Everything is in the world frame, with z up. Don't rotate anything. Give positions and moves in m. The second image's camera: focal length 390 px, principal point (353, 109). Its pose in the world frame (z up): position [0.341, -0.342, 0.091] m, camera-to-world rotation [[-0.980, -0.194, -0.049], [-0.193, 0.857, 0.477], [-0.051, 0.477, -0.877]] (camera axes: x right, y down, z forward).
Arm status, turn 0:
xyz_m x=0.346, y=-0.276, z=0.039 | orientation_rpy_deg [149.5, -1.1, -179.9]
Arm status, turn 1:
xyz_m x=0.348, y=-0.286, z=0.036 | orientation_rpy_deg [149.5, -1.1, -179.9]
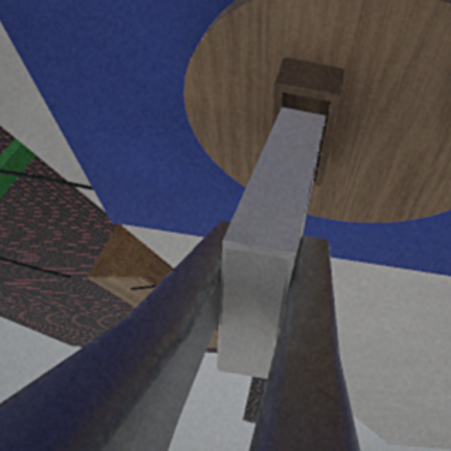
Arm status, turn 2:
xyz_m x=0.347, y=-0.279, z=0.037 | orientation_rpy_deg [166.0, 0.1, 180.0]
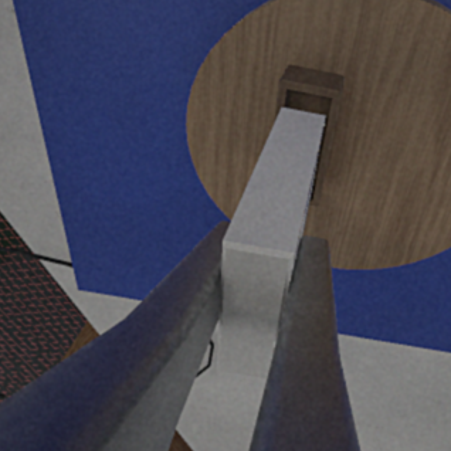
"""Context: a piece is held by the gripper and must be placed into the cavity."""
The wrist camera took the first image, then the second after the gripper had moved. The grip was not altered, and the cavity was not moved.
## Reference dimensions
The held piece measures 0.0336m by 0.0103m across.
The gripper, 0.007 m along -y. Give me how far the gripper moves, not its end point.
x=0.000, y=-0.007, z=0.000
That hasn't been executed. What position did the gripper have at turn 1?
x=0.348, y=-0.286, z=0.036
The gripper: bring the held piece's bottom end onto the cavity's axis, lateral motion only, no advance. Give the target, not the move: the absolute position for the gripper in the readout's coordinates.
x=0.347, y=-0.278, z=0.037
